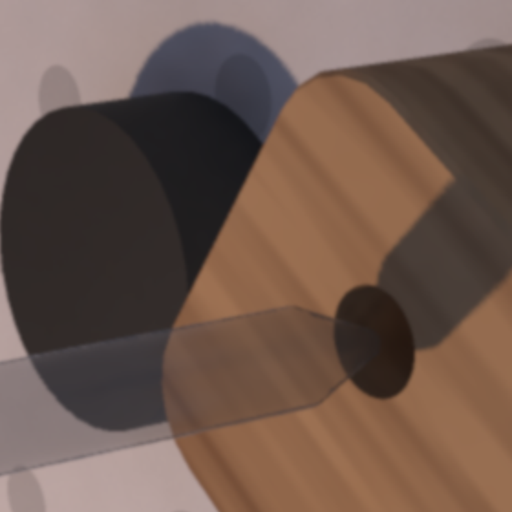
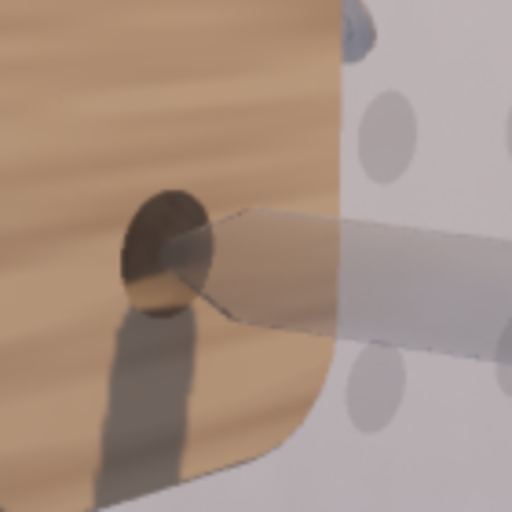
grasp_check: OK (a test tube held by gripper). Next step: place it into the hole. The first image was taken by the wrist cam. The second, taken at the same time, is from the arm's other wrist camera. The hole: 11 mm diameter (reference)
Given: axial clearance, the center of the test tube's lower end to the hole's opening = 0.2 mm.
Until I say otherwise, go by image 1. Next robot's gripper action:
It's lined up and straight, so slide it straight in.
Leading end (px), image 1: [371, 342]
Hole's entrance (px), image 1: [373, 341]
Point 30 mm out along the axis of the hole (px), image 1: [105, 398]
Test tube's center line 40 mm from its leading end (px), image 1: [7, 417]
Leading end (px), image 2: [169, 254]
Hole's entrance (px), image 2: [168, 254]
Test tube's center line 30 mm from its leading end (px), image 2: [464, 295]
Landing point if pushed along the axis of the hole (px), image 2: [168, 253]
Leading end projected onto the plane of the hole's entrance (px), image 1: [373, 341]
